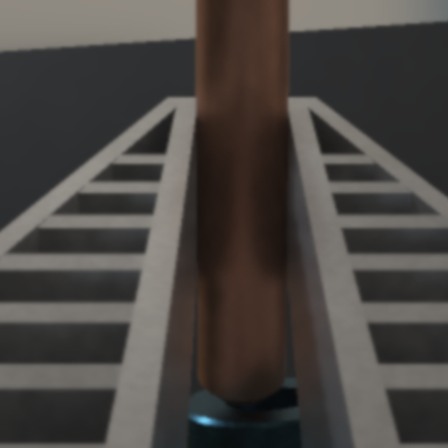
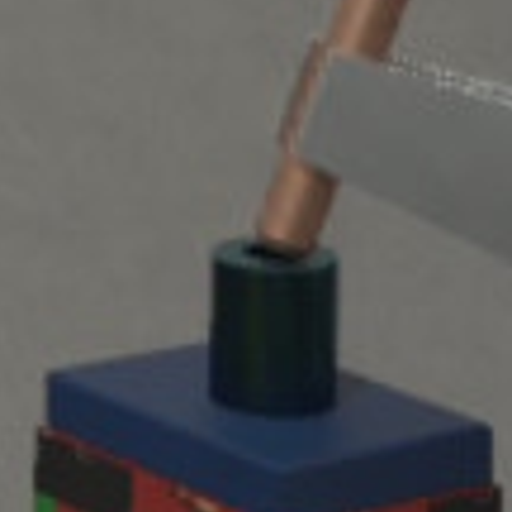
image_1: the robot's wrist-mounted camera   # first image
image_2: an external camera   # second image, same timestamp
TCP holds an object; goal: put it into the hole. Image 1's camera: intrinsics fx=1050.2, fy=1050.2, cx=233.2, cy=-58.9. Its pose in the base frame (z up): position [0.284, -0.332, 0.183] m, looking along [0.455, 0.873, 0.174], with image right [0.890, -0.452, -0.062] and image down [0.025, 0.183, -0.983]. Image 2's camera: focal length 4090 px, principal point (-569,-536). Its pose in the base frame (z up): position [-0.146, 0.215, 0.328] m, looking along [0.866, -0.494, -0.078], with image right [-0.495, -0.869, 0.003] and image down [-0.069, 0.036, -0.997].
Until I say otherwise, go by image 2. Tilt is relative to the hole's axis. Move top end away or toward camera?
toward
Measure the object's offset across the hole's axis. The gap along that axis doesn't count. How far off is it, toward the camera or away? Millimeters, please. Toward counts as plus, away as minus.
+3.0 mm
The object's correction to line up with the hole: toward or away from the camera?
Away
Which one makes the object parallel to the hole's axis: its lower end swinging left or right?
Right
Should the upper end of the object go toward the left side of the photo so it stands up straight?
Yes
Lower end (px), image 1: (241,387)
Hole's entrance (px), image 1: (269,398)
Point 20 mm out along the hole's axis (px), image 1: (258,217)
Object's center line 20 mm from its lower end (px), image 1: (242,224)
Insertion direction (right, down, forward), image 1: [0.06, 0.98, -0.17]
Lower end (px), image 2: (280,249)
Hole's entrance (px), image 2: (275,252)
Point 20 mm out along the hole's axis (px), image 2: (277,128)
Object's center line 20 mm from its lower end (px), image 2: (324,130)
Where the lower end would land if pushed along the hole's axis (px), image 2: (280,257)
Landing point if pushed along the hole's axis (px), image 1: (242,400)
